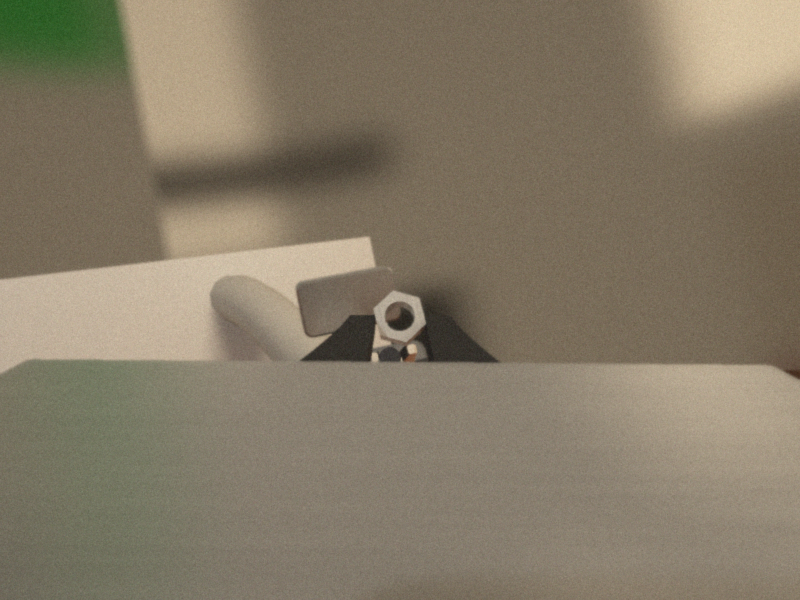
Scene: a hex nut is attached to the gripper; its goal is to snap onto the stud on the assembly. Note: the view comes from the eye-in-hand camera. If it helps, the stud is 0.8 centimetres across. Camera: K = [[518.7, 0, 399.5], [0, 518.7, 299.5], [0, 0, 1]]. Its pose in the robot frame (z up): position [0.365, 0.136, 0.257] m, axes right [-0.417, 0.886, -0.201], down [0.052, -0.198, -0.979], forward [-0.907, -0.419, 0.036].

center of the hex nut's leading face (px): [399, 321]
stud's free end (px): [390, 357]
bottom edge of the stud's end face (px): [390, 368]
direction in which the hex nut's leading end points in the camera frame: [0.00, 0.25, 0.97]
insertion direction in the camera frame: [0.00, 0.25, 0.97]
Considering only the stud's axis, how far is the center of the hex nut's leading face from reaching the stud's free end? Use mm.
Unclear from nearly end-on: about 33 to 53 mm. A side view would help.
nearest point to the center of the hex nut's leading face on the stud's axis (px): [387, 336]
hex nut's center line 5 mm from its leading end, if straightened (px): [399, 317]
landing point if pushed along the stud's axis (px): [399, 345]
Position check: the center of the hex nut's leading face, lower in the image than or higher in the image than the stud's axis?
higher
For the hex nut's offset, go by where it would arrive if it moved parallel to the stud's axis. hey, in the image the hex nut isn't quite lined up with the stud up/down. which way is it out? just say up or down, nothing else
up
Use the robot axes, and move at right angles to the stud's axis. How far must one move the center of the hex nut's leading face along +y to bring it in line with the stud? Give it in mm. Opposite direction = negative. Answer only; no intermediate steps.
-3.5
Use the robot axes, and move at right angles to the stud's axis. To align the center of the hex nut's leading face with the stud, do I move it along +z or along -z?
-z
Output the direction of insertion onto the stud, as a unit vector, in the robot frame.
[-0.87, -0.46, -0.21]
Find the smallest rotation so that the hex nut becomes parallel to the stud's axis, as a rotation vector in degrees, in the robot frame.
[0, 0, 0]
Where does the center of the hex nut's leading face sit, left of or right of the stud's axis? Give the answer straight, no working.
right
